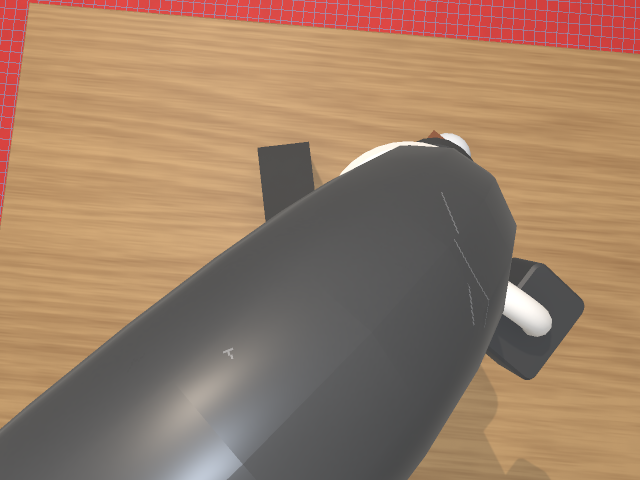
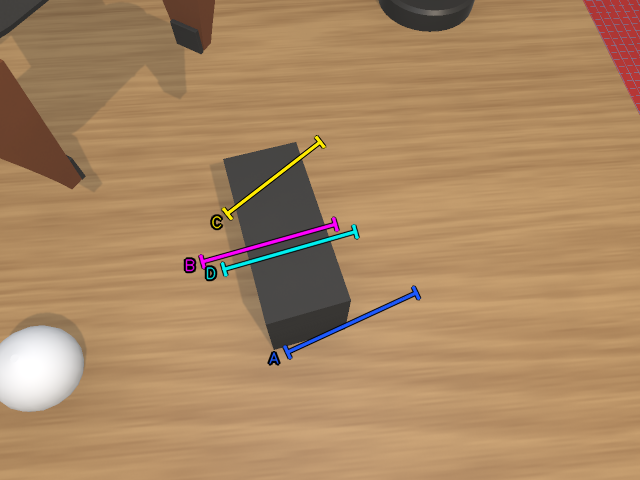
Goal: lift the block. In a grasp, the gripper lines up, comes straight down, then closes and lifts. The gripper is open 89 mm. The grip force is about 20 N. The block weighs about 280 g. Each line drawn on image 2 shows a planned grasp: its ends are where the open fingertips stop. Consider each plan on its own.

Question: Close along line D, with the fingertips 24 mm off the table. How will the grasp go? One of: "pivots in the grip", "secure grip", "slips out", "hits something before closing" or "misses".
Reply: secure grip

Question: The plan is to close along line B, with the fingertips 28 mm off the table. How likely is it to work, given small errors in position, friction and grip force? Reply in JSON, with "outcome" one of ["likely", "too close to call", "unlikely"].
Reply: {"outcome": "likely"}
